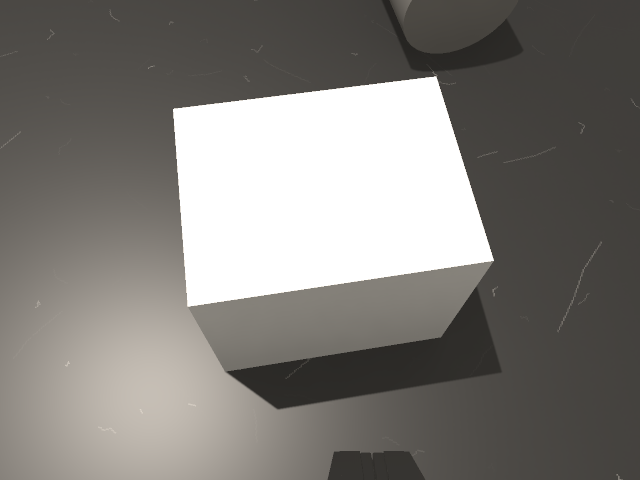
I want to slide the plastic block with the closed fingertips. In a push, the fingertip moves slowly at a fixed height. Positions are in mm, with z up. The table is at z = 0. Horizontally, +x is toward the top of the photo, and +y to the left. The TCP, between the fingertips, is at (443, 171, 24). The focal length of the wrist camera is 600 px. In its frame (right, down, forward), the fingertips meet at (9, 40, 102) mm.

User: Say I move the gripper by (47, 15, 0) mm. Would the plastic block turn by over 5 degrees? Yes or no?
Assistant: Yes

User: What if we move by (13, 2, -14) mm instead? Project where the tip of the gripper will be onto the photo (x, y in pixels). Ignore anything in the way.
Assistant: (350, 409)

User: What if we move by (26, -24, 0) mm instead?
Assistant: (493, 327)
